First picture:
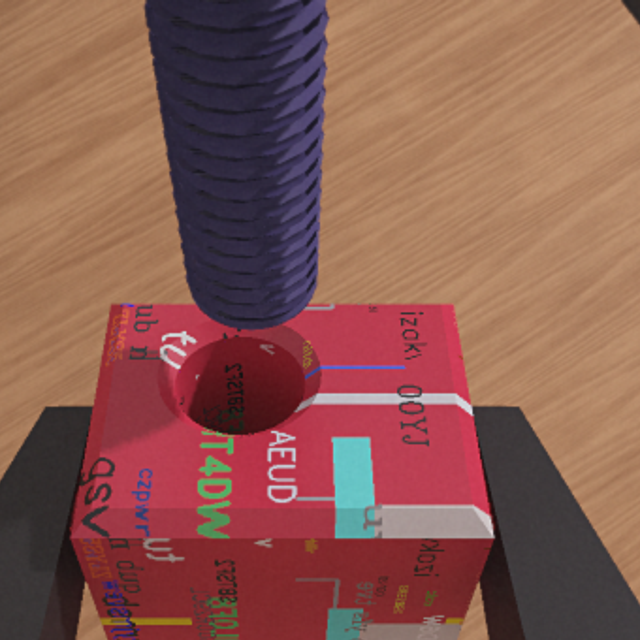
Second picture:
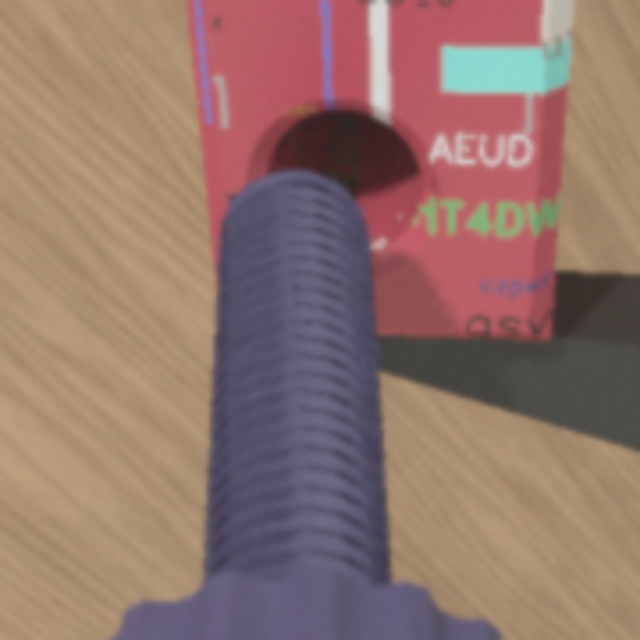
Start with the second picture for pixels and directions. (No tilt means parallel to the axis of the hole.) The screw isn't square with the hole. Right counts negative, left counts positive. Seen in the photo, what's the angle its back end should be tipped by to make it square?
7.3°

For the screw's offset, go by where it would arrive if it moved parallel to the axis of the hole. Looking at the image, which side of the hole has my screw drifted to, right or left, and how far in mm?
Left, 4 mm

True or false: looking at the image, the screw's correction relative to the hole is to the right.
True

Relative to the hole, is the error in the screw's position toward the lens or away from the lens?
Toward the lens

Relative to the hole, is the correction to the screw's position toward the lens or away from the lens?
Away from the lens
